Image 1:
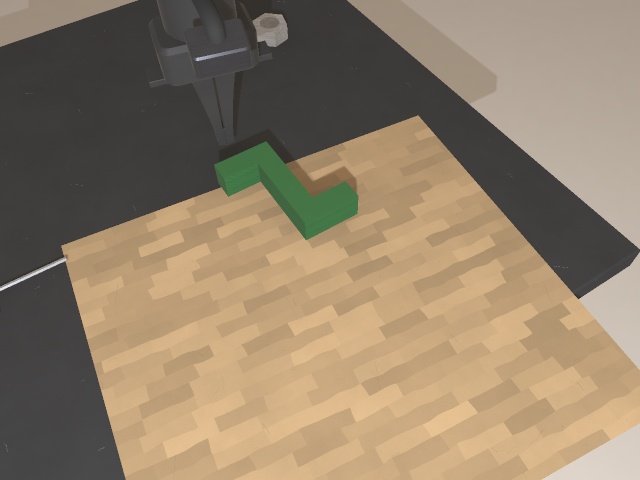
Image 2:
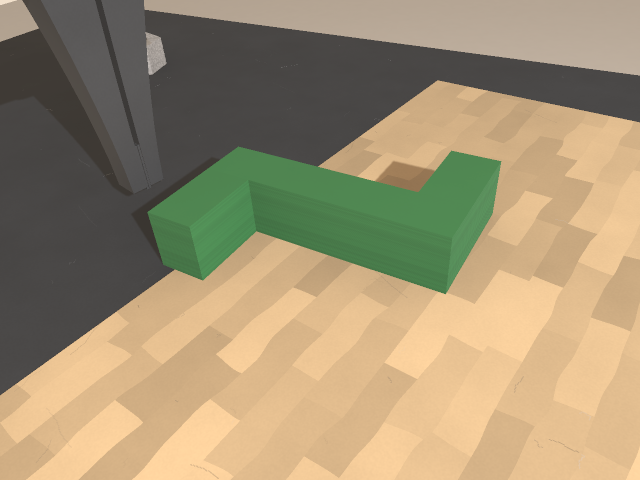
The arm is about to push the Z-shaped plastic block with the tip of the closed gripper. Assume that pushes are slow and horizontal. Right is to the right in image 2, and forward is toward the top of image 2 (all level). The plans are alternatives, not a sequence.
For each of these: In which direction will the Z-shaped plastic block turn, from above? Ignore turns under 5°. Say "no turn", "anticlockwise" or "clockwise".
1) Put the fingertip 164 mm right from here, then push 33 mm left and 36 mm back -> clockwise
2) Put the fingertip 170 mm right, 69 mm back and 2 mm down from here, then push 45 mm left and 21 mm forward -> no turn
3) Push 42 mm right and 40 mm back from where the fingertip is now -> anticlockwise
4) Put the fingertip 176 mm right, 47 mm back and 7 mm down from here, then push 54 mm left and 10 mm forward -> no turn
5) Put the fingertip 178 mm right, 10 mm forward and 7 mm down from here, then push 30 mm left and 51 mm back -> clockwise
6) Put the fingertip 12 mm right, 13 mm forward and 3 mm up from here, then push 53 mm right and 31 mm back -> no turn
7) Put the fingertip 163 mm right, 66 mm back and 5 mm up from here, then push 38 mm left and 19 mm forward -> no turn
